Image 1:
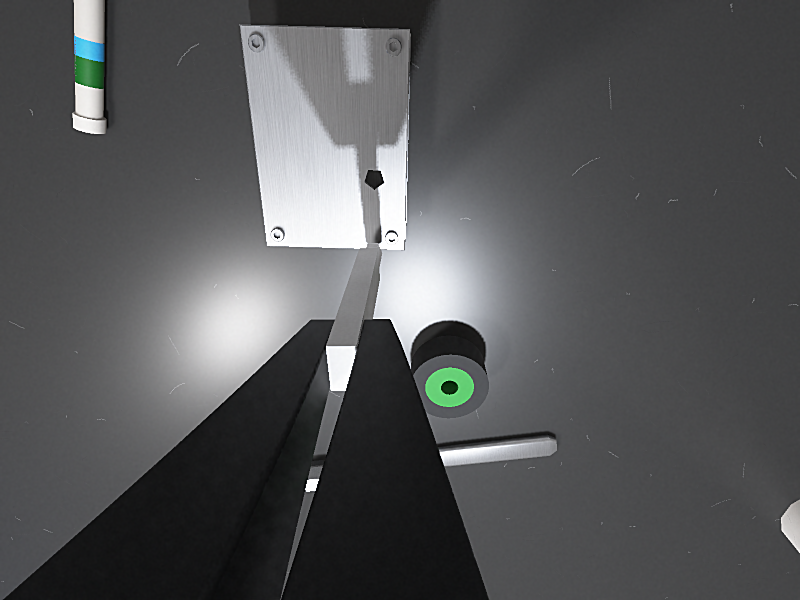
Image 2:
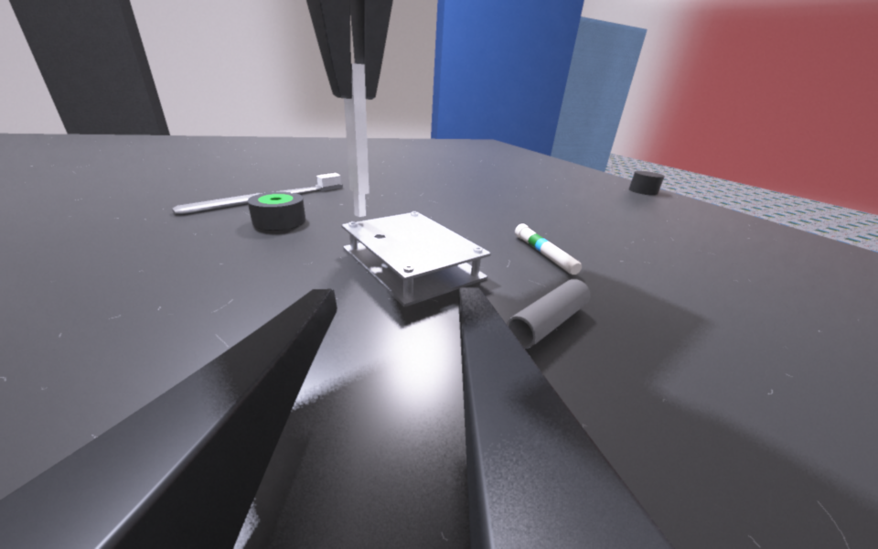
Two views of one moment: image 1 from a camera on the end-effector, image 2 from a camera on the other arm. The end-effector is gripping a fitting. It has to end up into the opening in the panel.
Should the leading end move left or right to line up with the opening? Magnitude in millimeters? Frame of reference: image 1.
left, 8 mm

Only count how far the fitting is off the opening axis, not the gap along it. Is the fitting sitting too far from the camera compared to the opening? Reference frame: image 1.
Yes
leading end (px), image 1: [373, 250]
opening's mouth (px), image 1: [374, 179]
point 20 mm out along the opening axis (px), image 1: [369, 190]
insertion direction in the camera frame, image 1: [0.02, -0.44, 0.90]
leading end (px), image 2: [360, 215]
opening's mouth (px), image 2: [379, 236]
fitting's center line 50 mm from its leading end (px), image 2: [356, 132]
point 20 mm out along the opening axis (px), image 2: [379, 204]
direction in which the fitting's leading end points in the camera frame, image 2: [-0.07, 0.87, 0.50]
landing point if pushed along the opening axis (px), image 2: [360, 222]
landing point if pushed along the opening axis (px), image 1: [374, 246]

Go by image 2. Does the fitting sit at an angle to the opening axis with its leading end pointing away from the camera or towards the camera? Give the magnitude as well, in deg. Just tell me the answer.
away, 1°
